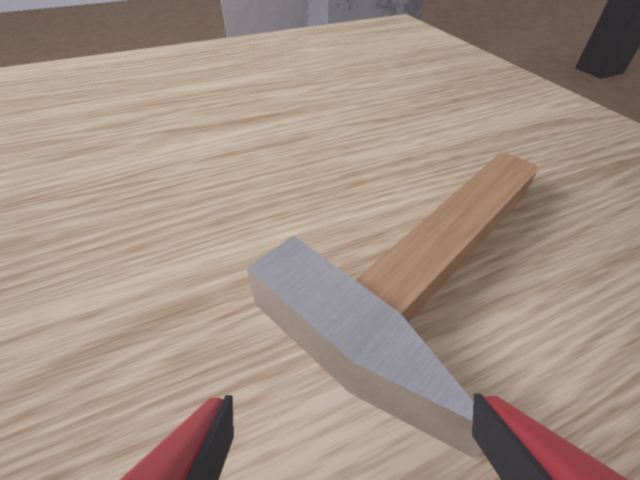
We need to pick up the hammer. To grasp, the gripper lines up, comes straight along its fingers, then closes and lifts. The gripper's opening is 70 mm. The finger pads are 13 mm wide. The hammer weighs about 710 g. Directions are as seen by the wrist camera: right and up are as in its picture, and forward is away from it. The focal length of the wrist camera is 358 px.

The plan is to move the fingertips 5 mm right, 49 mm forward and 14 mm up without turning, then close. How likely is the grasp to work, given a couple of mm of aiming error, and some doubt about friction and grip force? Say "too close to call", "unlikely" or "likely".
too close to call
